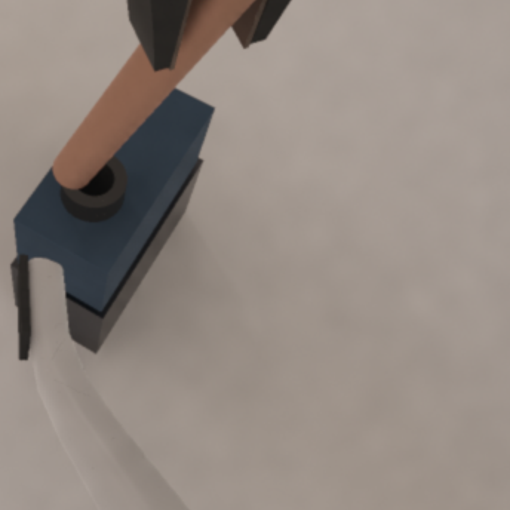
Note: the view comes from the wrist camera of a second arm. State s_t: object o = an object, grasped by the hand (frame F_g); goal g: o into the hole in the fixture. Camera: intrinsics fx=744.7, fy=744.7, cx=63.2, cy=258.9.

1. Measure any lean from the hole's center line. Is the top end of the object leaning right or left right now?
Right
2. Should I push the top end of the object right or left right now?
Left
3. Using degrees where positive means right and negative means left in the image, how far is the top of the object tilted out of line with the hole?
16°
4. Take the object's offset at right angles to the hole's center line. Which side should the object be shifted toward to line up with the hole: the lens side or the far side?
the far side
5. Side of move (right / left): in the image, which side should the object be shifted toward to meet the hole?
Right
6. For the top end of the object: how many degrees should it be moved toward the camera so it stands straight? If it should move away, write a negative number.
-8°
